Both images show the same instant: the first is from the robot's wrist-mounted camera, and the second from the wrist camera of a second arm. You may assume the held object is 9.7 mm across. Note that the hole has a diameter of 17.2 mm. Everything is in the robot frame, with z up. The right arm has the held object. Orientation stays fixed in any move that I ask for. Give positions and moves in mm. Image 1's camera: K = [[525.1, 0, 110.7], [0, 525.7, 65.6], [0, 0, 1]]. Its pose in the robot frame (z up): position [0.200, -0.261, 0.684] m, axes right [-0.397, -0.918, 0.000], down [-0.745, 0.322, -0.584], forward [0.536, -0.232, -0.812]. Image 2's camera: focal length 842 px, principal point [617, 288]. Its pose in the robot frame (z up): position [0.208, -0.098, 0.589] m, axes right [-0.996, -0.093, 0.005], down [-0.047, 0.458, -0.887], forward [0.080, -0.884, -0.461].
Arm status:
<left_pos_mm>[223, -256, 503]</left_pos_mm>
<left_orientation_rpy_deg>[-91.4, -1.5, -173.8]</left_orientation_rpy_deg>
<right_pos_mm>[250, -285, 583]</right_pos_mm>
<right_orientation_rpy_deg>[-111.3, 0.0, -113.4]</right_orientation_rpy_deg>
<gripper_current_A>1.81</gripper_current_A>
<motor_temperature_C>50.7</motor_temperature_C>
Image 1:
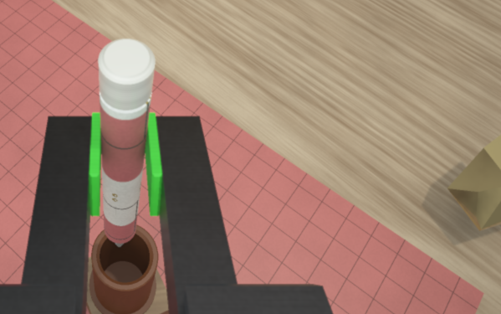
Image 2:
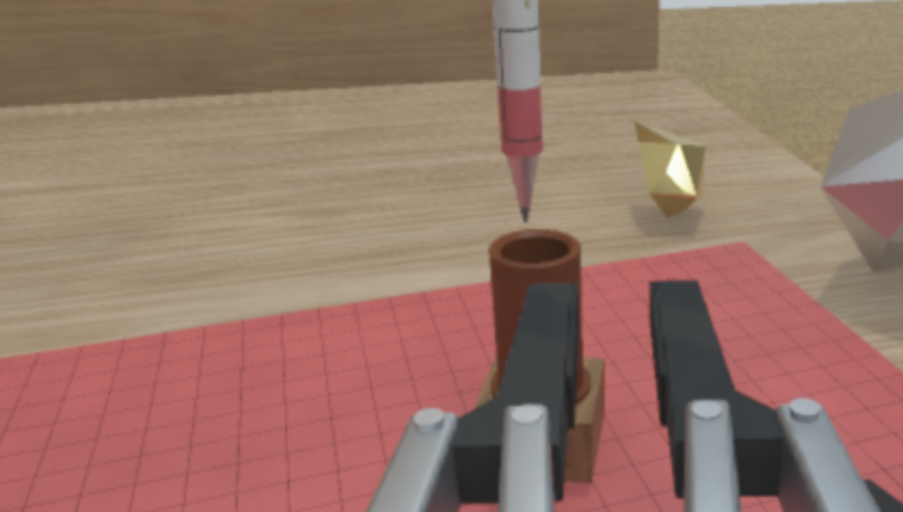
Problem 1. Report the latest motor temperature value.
50.7 C

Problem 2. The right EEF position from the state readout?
[250, -285, 583]

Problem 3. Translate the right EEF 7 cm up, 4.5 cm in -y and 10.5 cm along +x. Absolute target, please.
[355, -330, 653]
